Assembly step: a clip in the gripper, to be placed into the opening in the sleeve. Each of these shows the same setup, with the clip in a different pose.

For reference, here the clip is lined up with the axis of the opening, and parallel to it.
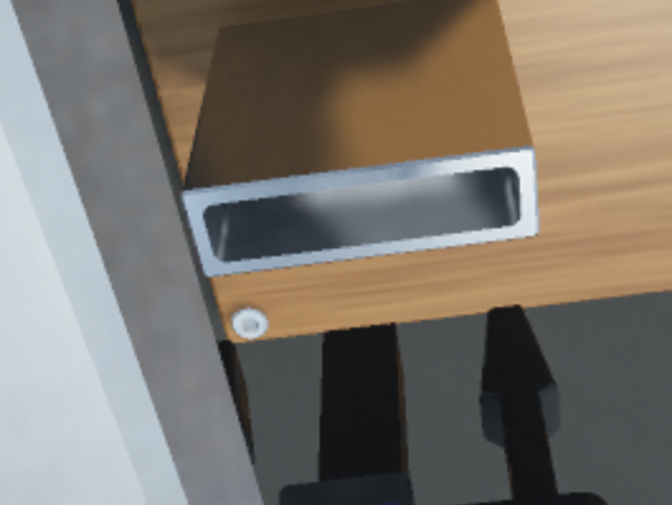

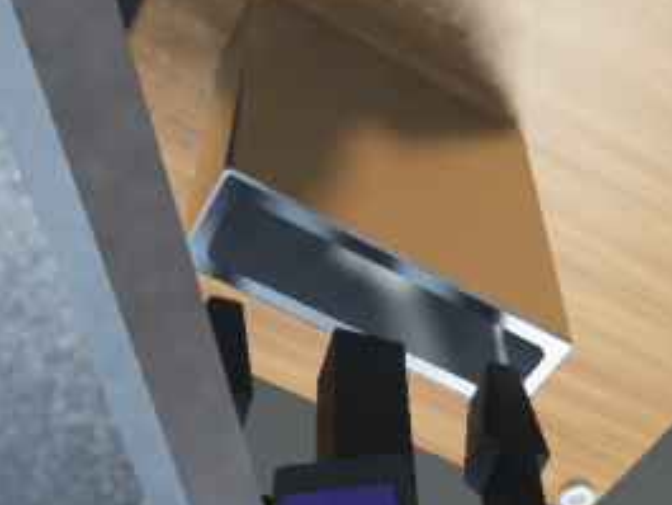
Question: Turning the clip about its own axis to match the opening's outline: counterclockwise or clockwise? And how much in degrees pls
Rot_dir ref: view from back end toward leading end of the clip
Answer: Clockwise, 13.5°
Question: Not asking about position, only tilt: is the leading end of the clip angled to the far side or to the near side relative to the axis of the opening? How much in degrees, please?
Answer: Far side, 1.4°
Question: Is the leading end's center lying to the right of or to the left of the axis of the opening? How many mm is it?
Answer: Left, 2.5 mm
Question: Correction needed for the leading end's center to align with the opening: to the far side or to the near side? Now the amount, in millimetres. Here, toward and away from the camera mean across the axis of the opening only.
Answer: Near side, 2.8 mm
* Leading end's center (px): (360, 358)
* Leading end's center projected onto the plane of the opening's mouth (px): (359, 327)

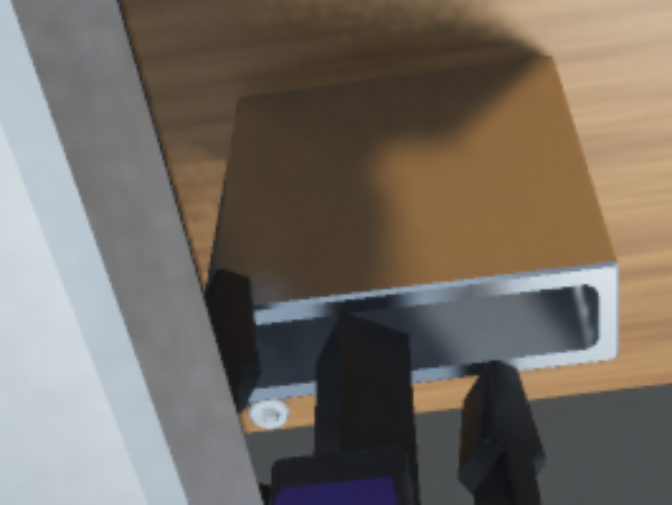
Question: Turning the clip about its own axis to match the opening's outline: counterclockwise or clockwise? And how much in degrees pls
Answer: Counterclockwise, 31.2°
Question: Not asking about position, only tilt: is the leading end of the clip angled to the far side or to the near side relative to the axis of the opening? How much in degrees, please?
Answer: Near side, 1.4°
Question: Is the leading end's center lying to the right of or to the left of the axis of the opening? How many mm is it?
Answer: Left, 5.4 mm
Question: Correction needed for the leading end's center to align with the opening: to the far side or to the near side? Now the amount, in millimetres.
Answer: Near side, 0.2 mm
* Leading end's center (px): (362, 345)
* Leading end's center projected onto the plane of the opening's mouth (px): (362, 342)

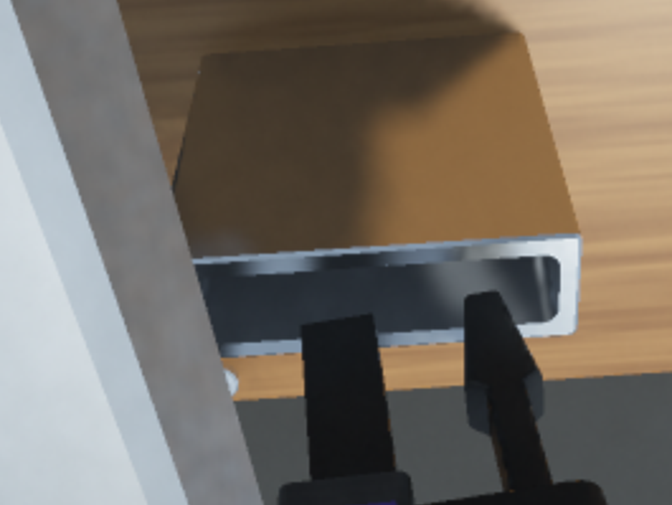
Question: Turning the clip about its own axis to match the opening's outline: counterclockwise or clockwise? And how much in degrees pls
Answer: Clockwise, 3.9°
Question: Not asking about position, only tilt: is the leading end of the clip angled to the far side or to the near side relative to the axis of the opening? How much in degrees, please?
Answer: Near side, 1.7°
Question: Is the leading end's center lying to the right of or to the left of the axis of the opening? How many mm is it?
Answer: Left, 3.0 mm
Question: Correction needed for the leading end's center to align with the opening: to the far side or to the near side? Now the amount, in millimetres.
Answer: Near side, 4.2 mm
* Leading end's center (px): (341, 343)
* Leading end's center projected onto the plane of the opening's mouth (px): (341, 335)
